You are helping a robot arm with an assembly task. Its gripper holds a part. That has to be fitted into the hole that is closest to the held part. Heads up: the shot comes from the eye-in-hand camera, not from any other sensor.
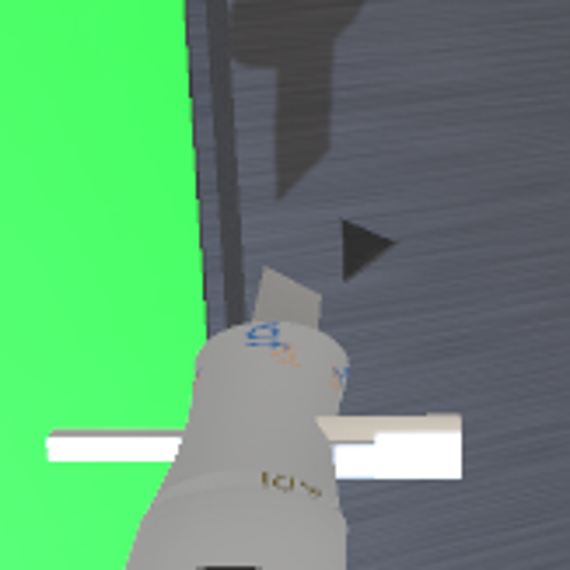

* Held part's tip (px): (284, 295)
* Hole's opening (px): (362, 247)
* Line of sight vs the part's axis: 21°
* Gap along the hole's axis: 10.2 mm
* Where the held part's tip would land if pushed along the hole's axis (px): (253, 263)
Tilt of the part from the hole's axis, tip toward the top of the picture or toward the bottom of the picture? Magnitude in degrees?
Up, 1°
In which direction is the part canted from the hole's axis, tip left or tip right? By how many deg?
Right, 21°
